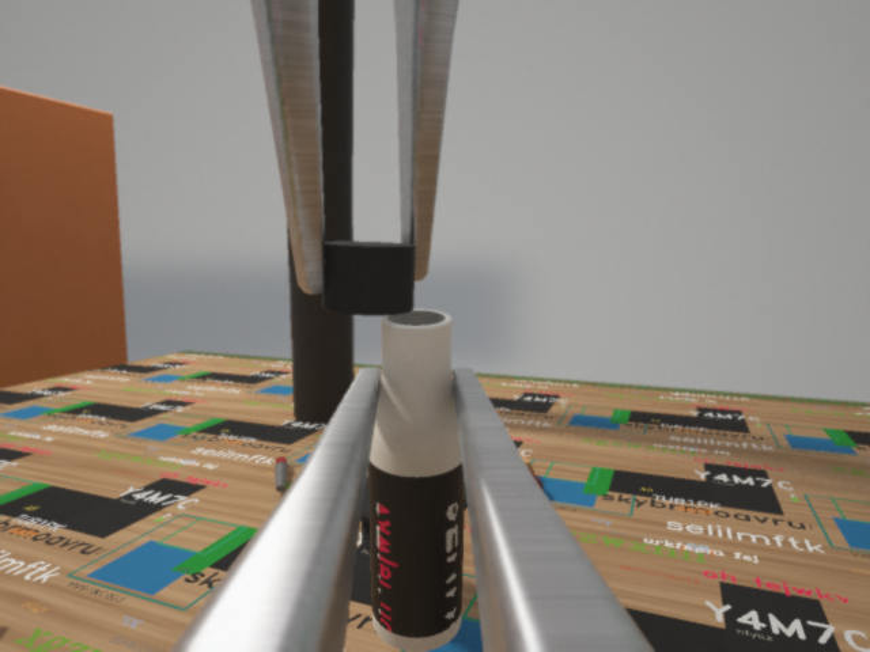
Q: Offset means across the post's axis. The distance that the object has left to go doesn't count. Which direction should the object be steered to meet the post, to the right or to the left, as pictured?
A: It should be steered to the right.
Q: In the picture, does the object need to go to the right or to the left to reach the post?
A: It needs to go to the right.
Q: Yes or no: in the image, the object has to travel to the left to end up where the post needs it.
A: No
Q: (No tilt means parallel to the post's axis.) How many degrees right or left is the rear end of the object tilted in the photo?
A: 2° right.
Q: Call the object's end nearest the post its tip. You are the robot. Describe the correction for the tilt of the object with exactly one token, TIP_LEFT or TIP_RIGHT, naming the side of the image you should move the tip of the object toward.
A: TIP_RIGHT
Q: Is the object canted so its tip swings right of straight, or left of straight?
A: Left
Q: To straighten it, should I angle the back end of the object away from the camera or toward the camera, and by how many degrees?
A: Toward the camera, 6 degrees
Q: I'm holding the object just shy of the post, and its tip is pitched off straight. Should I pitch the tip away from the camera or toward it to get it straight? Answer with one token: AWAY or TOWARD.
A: AWAY
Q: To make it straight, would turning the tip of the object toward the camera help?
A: No
